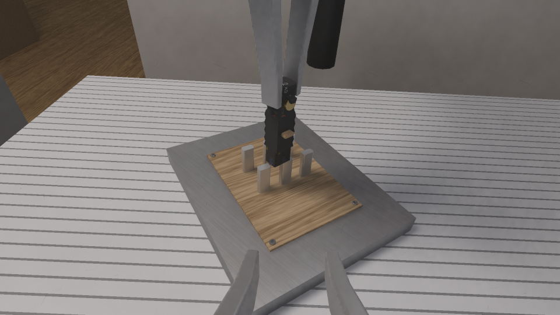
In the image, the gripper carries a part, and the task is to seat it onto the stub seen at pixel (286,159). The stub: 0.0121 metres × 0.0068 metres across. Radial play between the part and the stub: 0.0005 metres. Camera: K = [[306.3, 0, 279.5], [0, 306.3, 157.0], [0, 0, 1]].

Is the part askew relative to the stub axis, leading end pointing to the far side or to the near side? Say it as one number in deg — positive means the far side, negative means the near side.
0
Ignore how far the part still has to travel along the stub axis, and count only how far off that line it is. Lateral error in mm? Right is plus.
-8.2 mm
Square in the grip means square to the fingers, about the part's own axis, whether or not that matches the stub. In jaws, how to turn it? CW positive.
-16°
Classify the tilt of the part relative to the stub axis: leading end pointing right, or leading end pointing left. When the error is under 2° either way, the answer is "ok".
ok
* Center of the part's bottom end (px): (277, 160)
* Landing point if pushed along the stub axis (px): (277, 161)
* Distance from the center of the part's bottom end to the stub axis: 9.3 mm
